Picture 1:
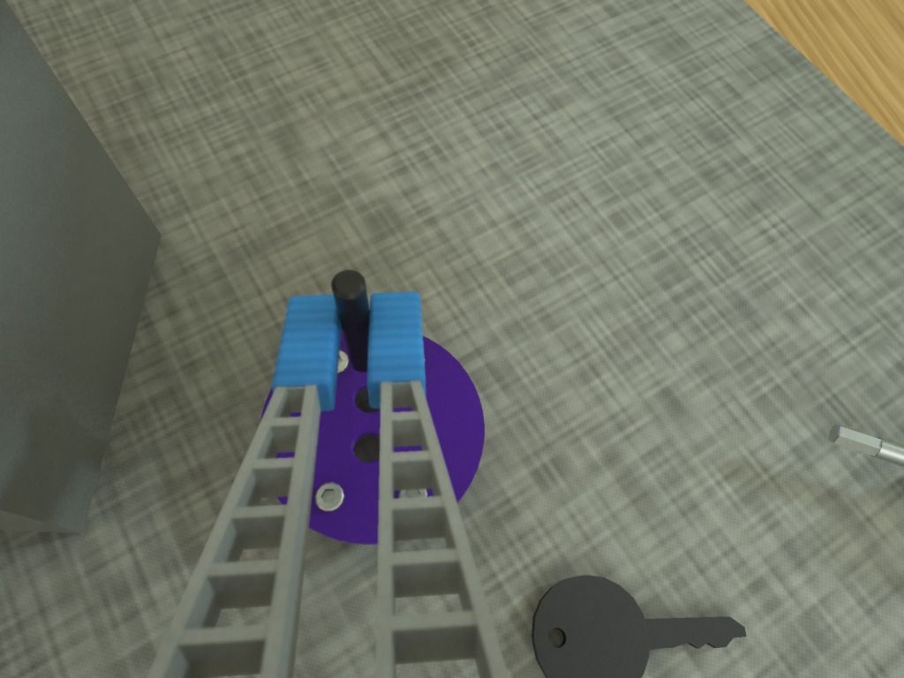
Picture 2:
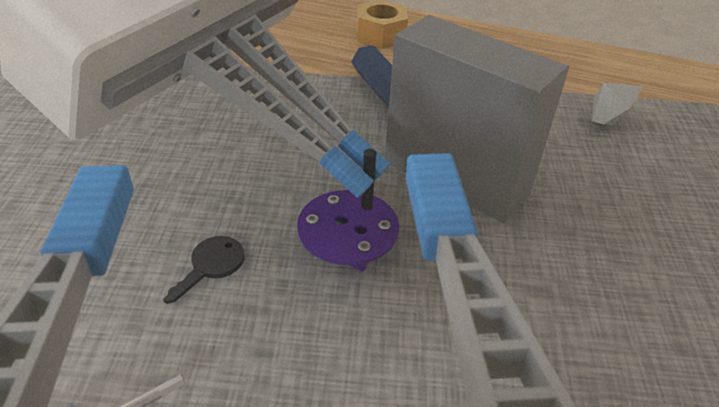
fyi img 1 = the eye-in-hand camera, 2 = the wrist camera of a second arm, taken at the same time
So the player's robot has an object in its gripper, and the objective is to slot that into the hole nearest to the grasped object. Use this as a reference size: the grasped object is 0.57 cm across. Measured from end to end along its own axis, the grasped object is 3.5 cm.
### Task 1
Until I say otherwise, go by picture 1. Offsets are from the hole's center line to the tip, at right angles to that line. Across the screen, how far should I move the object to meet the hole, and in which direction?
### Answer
1 mm to the left
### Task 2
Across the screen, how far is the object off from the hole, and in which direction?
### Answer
1 mm to the right
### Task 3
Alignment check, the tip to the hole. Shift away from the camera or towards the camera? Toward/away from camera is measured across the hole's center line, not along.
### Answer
Towards
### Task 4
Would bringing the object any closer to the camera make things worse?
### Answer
No
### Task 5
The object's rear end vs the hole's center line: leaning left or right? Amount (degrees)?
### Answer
0.3° right
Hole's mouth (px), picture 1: (369, 398)
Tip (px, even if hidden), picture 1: (363, 361)
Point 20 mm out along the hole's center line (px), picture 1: (361, 366)
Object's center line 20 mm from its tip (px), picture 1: (355, 320)
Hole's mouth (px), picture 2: (360, 228)
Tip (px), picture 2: (366, 207)
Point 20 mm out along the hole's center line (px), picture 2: (362, 199)
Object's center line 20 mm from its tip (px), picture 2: (368, 176)
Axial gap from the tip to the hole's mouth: 16 mm
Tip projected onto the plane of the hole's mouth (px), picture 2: (365, 230)
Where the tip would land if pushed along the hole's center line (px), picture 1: (369, 387)
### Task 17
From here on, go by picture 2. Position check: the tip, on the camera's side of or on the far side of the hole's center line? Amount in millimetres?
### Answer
2 mm to the camera's side
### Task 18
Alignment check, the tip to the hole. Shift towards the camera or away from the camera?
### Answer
Away
